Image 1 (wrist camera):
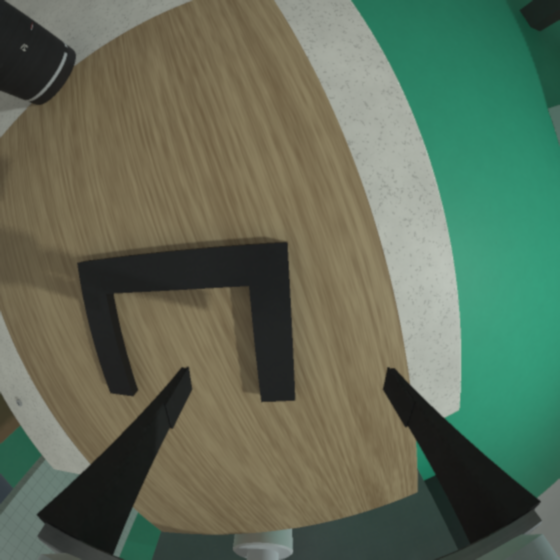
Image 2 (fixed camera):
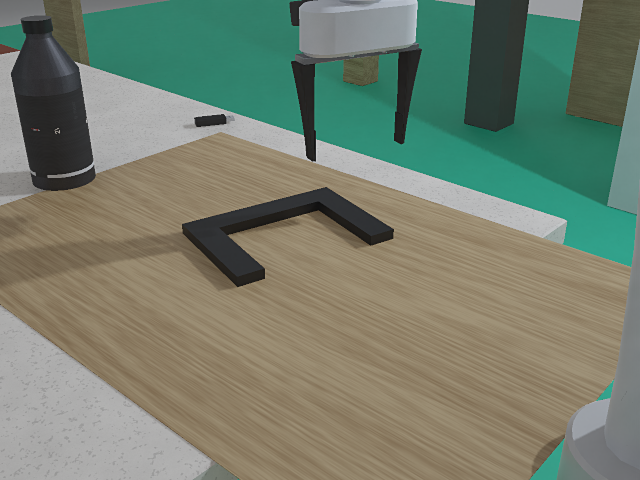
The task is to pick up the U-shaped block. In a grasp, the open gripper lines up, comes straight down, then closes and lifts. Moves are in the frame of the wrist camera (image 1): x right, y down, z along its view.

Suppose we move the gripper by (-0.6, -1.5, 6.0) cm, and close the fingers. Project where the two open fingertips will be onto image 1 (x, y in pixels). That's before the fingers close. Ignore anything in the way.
(208, 326) and (345, 328)

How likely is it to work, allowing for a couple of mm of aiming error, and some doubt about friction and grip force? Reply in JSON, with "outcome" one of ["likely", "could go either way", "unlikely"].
{"outcome": "could go either way"}

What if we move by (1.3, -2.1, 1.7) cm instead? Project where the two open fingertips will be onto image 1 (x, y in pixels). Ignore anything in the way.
(222, 330) and (397, 330)

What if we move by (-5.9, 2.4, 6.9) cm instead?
(151, 369) and (269, 377)
